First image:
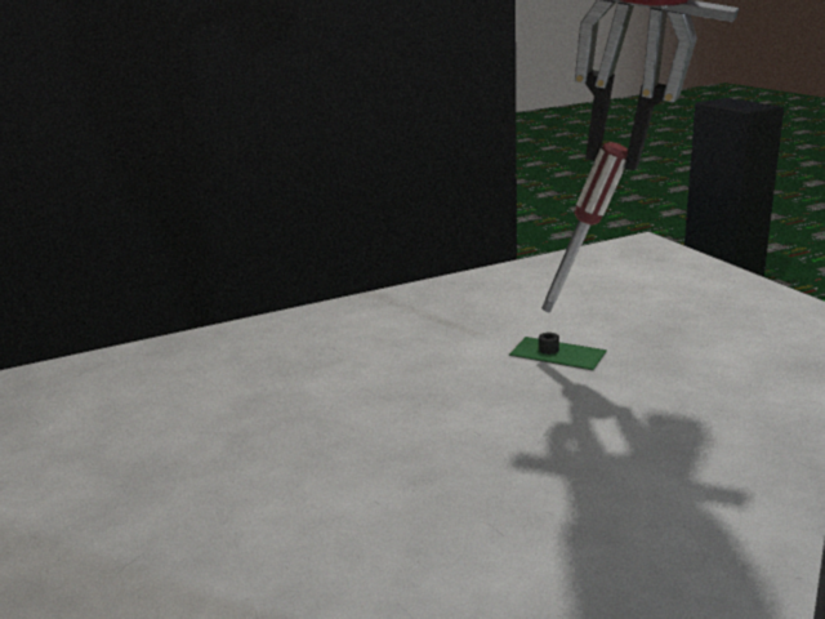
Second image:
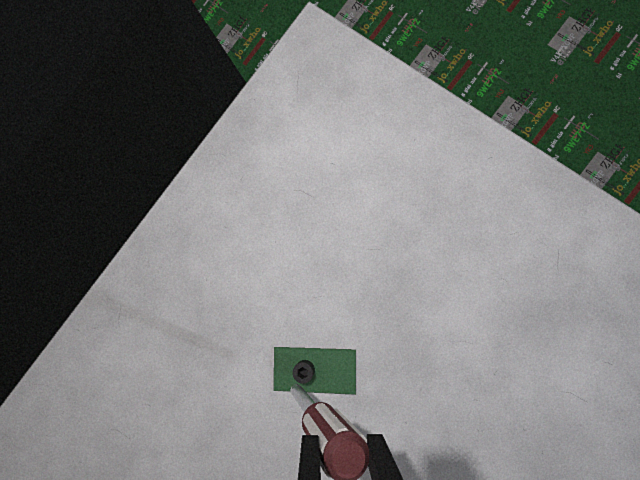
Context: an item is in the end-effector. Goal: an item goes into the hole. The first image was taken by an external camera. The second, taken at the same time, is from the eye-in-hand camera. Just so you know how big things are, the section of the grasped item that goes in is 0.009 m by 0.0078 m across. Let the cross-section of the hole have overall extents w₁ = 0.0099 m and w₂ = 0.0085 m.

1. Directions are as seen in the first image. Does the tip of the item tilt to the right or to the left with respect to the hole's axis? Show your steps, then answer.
Tip at x=546, y=310
50 mm back along its center line: x=570, y=255
If it were straight, that would be at x=546, y=249
The difference has a component of 23.3 px to the right
At about 1.33 px/mm, that's 23.3 / 1.33 = 17.5 mm
Its tail end leans asin(17.5 / 50) = 20° that way, so its tip points to the left
Final answer: left
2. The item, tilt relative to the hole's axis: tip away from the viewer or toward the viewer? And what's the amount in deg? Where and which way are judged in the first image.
away, 4°
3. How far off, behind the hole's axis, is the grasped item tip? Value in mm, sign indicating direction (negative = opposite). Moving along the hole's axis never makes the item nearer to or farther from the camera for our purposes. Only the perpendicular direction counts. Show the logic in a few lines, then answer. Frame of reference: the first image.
The first image: tip at x=546, y=310, hole at x=548, y=336
The second image: tip at x=295, y=389, hole at x=302, y=373
Let g be the gap along the axis, d the offset away from the first image's camera, and s the offset to the right in the first image
s ≈ -2.3 mm
In the first image it looks 20.8 mm out along the axis: 0.91 g + 0.42 d = 20.8
In the second image it looks 3.6 mm across the axis (right is positive): -0.85 d + 0.53 s = 3.6
Solving: g = 25.5 mm, d = -5.7 mm
Final answer: -5.7
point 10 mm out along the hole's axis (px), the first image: x=549, y=325
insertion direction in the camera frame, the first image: [0.05, 0.92, 0.39]
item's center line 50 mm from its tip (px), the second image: x=308, y=406
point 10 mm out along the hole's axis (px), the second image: x=300, y=376
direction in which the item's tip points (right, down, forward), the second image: [-0.22, 0.15, 0.96]
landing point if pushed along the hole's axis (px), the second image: x=302, y=380
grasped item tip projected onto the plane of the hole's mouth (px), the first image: x=546, y=339
